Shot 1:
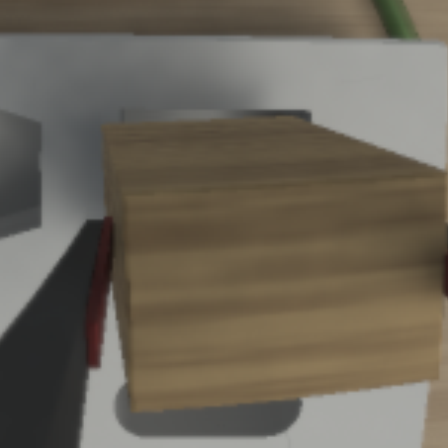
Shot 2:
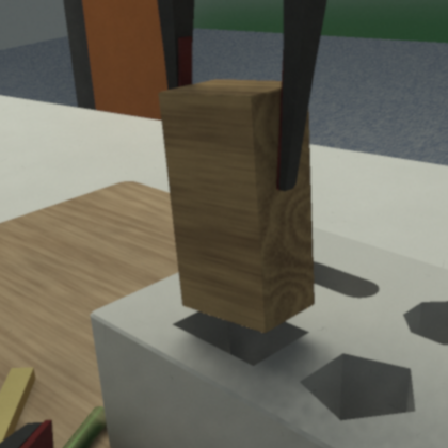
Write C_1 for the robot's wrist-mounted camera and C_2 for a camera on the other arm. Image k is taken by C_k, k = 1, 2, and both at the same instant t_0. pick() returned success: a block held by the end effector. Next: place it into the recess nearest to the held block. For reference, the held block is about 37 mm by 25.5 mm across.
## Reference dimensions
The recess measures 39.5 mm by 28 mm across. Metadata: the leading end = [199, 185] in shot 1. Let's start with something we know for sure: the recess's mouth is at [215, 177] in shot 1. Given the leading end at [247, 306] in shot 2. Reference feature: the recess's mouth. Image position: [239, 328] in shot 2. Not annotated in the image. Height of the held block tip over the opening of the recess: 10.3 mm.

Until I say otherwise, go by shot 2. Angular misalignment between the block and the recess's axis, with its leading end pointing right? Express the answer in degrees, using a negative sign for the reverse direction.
2
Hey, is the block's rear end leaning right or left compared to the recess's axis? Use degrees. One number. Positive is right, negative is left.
-2
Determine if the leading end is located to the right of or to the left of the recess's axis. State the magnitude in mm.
Right, 2.9 mm
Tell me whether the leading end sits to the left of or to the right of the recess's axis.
Right
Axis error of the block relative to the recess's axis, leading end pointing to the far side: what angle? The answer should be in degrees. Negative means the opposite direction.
-4
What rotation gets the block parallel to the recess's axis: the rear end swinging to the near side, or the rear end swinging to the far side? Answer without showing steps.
Near side
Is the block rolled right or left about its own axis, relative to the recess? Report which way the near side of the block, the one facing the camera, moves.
Right
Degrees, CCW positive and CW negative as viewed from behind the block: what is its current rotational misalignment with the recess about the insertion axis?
3°
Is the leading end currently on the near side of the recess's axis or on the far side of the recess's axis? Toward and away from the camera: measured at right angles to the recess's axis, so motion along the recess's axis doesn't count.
Near side
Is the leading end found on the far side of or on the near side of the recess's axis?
Near side
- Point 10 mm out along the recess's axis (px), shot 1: [220, 184]
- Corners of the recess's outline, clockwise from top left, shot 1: [120, 108], [311, 110], [307, 243], [119, 243]
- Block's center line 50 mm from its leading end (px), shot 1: [253, 248]
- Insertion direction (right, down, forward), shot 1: [0.02, -0.03, 1.00]
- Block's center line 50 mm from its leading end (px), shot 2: [236, 159]
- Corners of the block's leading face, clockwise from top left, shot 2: [184, 306], [232, 282], [312, 305], [265, 333]
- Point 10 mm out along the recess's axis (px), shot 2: [238, 303]
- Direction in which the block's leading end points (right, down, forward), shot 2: [0.09, 0.91, 0.41]
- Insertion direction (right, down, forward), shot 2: [0.05, 0.87, 0.48]
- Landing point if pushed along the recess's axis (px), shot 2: [248, 332]
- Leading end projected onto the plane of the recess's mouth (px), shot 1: [196, 177]
